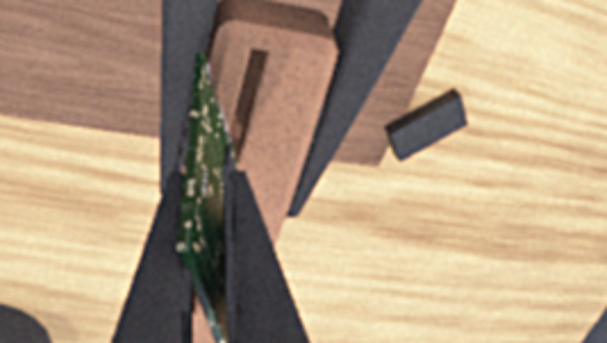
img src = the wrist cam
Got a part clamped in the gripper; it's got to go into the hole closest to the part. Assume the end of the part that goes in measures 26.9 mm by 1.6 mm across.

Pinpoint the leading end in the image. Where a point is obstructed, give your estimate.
(217, 109)
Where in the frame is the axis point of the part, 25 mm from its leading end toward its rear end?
(214, 182)
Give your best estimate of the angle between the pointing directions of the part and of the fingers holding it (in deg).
2
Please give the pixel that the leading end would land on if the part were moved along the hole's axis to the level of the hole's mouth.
(217, 108)
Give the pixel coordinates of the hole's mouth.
(243, 112)
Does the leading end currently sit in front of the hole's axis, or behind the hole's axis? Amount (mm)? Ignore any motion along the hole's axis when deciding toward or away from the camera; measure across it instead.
1.1 mm in front
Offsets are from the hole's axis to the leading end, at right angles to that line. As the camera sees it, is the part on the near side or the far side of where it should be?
the near side
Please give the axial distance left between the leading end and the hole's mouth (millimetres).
0.2
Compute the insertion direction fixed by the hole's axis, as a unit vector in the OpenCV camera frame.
[-0.01, -0.41, 0.91]
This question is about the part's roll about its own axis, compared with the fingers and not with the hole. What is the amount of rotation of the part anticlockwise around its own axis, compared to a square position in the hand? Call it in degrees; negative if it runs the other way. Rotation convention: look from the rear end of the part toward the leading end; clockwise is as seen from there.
15
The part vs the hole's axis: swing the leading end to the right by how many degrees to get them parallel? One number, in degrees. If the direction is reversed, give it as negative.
-1
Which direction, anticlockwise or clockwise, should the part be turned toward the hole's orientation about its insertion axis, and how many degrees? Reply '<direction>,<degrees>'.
clockwise,27
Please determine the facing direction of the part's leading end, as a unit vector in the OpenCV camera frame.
[0.01, -0.42, 0.91]
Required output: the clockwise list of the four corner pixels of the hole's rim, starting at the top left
(251, 49), (268, 52), (235, 170), (219, 167)
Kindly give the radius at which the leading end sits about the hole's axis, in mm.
5.2
